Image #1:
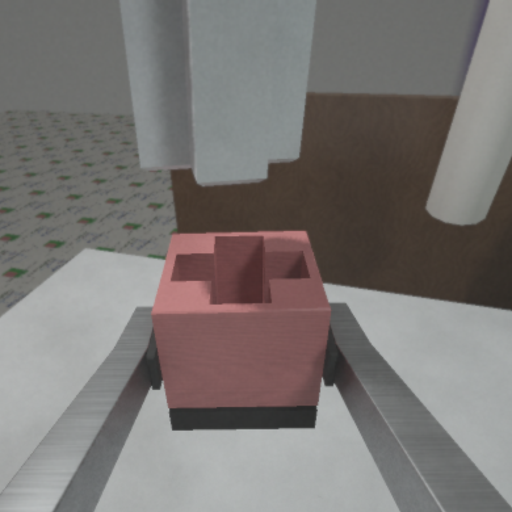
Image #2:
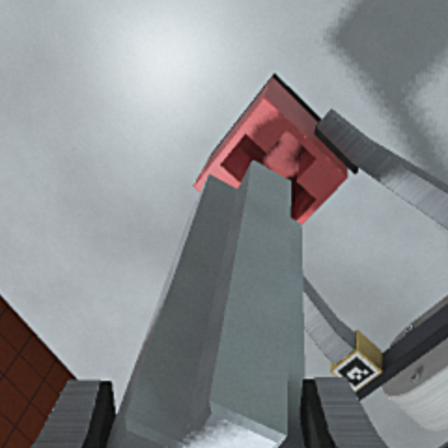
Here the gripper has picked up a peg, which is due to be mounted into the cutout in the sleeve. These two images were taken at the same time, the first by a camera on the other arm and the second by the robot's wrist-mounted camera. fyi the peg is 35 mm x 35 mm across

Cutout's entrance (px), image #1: (239, 265)
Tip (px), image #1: (216, 157)
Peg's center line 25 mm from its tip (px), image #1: (215, 26)
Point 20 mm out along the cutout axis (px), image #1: (238, 192)
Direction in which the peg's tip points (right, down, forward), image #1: [-0.01, 0.78, 0.63]
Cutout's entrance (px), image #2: (268, 182)
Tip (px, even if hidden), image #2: (246, 216)
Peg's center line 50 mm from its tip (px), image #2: (234, 285)
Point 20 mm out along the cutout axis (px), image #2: (263, 202)
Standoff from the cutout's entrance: 27.5 mm
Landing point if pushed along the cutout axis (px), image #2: (255, 188)
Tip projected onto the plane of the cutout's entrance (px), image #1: (221, 261)

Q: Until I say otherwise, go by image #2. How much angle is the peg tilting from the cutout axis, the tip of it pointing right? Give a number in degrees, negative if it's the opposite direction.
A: -3

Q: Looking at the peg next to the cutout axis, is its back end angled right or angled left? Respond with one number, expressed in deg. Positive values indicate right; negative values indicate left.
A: 3

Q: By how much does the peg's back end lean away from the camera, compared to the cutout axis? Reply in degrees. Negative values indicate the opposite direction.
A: -1

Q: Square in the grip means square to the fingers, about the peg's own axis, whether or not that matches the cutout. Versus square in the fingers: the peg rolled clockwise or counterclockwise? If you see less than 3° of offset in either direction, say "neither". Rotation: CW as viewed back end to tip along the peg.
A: Clockwise

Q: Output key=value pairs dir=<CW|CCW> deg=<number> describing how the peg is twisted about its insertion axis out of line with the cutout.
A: dir=CCW deg=12

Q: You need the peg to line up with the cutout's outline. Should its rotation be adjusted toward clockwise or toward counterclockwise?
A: It should be adjusted toward clockwise.

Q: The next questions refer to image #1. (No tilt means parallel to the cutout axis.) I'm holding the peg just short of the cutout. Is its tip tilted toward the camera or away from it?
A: Away from the camera.

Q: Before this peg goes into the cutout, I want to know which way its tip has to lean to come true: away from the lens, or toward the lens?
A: Toward the lens
